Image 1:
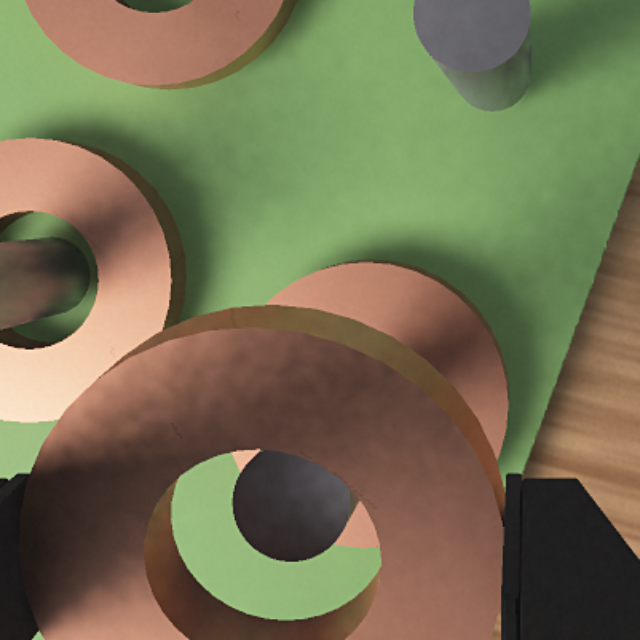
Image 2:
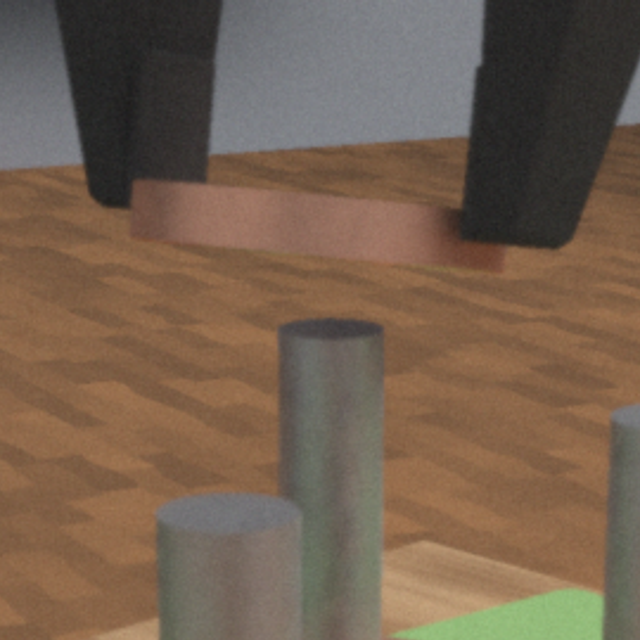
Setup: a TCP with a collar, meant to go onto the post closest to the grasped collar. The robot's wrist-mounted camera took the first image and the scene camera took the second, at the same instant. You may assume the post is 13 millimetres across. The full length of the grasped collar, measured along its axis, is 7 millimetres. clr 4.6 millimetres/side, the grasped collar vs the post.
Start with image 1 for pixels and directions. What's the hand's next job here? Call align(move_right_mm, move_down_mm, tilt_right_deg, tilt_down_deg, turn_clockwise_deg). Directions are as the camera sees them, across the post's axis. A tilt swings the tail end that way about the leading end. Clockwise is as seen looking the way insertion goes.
align(-1.3, 1.1, 0, -11, 0)
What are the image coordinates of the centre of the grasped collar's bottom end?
(281, 520)
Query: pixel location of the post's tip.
(291, 502)
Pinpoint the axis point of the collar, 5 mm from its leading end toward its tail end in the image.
(268, 548)
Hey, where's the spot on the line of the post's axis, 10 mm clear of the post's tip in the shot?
(265, 535)
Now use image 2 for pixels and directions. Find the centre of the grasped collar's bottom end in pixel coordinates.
(317, 256)
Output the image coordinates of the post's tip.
(330, 328)
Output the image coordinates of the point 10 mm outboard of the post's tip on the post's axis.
(330, 247)
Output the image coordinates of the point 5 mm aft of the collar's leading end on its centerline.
(320, 214)
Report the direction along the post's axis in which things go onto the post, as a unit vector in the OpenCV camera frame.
[0.00, 0.94, 0.33]
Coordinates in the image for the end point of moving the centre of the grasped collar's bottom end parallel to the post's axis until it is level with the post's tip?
(317, 329)
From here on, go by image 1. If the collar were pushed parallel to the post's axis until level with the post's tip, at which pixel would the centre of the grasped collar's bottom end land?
(302, 492)
